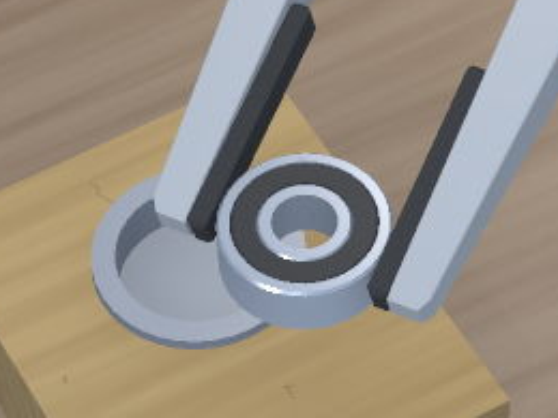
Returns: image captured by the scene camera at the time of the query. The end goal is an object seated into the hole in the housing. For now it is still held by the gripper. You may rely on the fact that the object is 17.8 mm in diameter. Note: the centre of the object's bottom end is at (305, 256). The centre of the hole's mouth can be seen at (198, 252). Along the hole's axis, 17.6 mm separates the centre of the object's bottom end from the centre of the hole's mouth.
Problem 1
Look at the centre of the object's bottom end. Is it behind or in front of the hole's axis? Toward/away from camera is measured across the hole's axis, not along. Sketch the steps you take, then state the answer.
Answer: Leading end at (305, 256), hole at (198, 252)
Gap along the axis ≈ 17.6 mm
Pushed straight in, it lands at (309, 354)
Its miss has a component of 109.1 px toward the viewer
Scale that way ≈ 7.7 px/mm
Offset = 109.1 / 7.7 = 14.2 mm
Answer: In front
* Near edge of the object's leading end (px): (311, 329)
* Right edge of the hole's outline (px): (281, 246)
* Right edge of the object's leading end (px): (392, 251)
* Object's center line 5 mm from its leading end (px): (304, 227)
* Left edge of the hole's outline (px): (114, 257)
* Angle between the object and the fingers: 74°
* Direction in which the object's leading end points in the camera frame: [0.00, 0.67, 0.74]
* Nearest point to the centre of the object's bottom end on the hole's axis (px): (190, 153)
